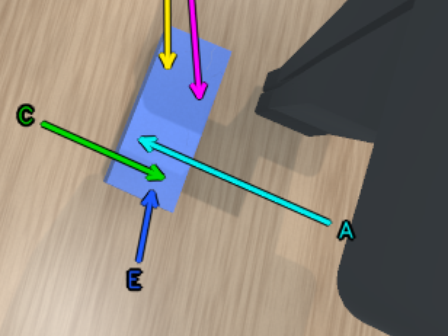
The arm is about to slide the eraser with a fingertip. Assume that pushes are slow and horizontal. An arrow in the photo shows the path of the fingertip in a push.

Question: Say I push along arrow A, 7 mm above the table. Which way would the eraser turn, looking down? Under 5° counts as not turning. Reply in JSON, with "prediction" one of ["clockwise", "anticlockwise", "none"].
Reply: {"prediction": "clockwise"}

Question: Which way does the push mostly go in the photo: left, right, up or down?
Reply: left

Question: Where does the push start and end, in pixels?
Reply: From (328, 222) to (141, 139)
